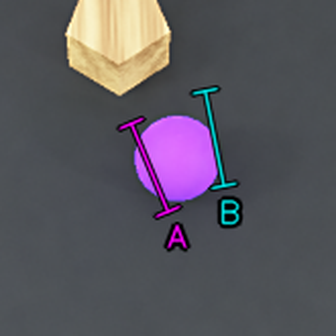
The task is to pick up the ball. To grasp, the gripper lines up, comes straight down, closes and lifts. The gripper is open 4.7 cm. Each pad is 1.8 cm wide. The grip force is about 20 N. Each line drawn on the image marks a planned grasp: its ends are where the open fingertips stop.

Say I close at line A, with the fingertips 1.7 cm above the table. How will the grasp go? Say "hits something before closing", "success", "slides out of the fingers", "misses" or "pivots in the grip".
success
